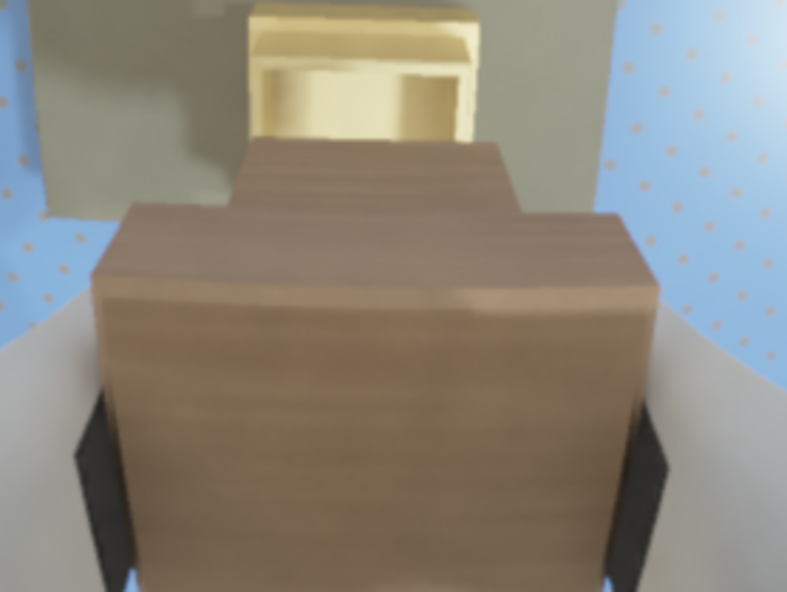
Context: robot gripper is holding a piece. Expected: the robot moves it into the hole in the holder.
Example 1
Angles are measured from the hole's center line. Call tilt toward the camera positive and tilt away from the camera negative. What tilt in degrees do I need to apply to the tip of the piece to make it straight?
+3°
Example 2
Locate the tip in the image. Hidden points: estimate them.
(372, 247)
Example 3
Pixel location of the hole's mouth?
(358, 163)
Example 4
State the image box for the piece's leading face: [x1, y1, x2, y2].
[258, 139, 490, 343]
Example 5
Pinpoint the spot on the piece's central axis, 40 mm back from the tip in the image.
(371, 466)
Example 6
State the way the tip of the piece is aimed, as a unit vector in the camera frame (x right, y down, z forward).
[-0.04, -0.25, 0.97]
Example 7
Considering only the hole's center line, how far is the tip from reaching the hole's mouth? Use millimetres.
26.1 mm
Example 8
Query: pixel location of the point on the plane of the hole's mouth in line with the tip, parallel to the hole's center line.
(375, 158)
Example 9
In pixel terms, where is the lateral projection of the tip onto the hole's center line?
(352, 253)
